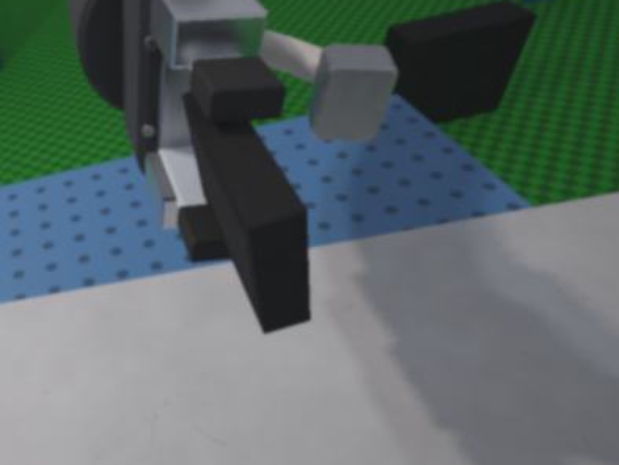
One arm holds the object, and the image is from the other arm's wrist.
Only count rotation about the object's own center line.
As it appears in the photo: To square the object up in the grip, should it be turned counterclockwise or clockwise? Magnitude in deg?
clockwise, 16.7°
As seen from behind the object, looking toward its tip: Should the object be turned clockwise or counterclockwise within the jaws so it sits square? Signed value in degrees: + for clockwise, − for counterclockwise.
-16.7
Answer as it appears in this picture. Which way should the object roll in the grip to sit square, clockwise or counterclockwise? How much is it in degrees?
clockwise, 16.7°
